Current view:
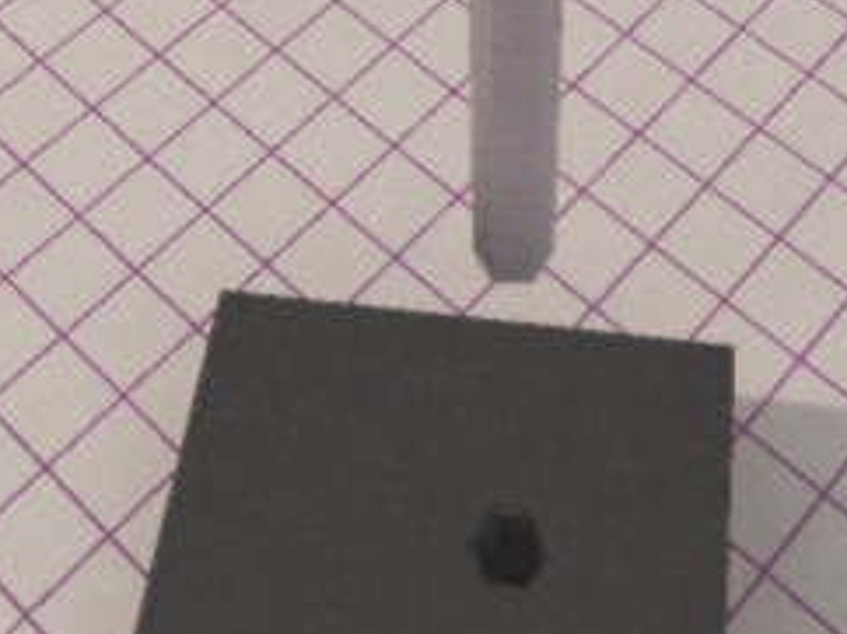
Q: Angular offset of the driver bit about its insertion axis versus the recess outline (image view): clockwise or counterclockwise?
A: counterclockwise
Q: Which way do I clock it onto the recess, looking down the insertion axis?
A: Clockwise
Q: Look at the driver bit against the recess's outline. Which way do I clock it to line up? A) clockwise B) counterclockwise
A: A
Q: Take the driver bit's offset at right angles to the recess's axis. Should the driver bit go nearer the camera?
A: Yes
